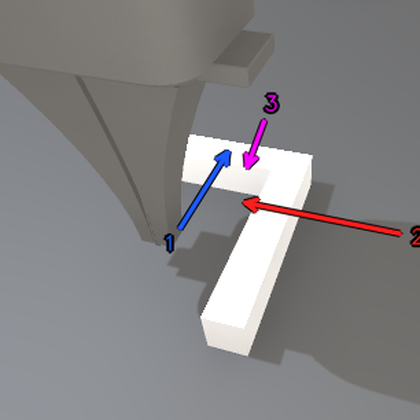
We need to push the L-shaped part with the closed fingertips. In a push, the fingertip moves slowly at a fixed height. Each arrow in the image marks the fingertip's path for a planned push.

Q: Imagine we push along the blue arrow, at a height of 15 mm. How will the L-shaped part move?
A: It slides, and turns clockwise by about 5° (seen from above).
